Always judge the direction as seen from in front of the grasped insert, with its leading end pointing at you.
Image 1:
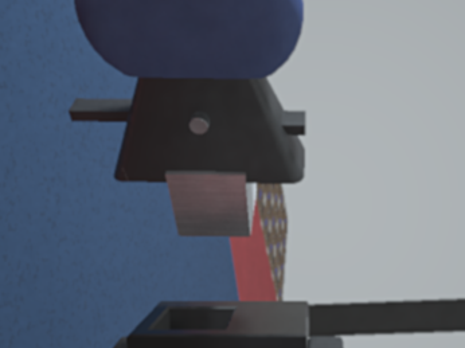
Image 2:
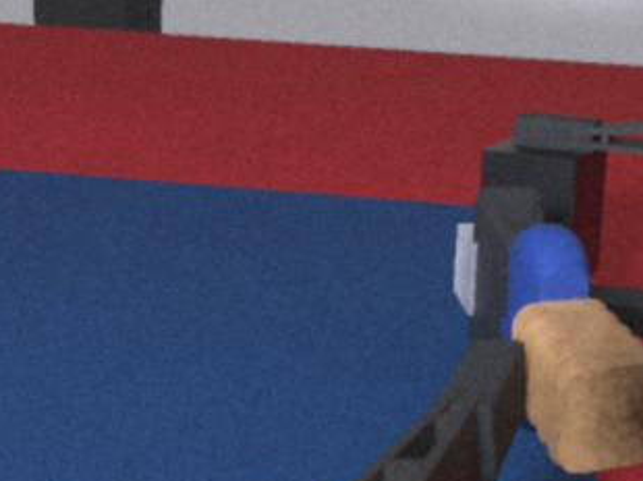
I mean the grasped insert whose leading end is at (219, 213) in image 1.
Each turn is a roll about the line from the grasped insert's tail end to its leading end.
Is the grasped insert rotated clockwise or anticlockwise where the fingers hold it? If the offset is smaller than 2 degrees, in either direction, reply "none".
Anticlockwise
